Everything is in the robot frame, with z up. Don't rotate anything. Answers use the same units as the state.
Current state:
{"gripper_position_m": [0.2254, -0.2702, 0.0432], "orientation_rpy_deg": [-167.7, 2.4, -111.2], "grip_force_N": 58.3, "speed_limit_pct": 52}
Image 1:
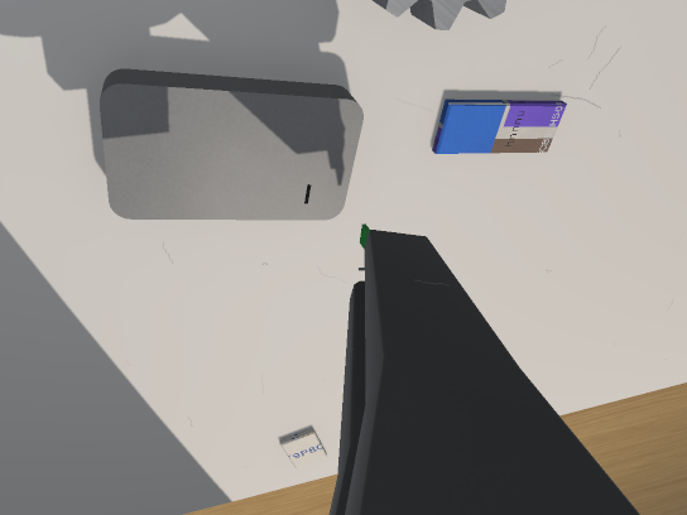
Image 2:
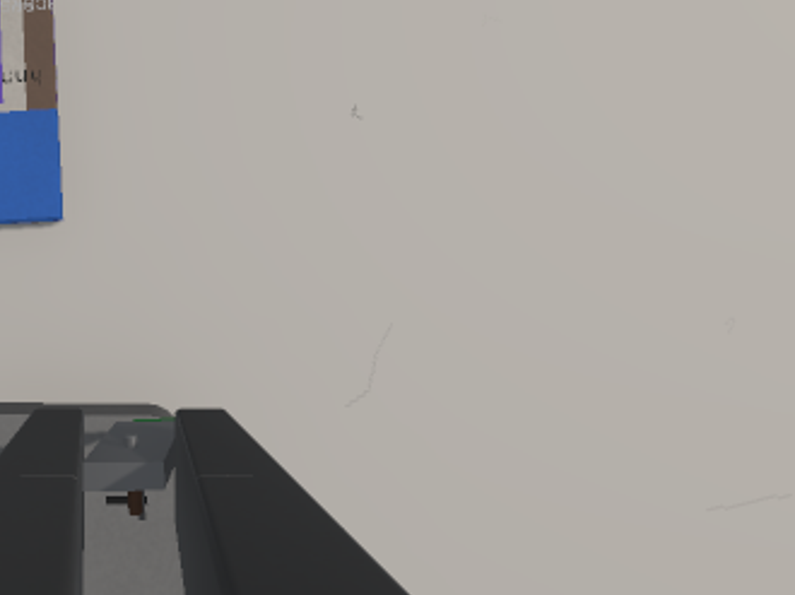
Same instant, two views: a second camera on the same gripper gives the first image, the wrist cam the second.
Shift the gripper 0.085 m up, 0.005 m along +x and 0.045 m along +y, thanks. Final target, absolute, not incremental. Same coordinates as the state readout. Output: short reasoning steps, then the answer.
Now at [0.2254, -0.2702, 0.0432]
Move by [0.0050, 0.0450, 0.0850]
x: 0.2254 + 0.0050 = 0.2304
y: -0.2702 + 0.0450 = -0.2252
z: 0.0432 + 0.0850 = 0.1282
Answer: [0.2304, -0.2252, 0.1282]
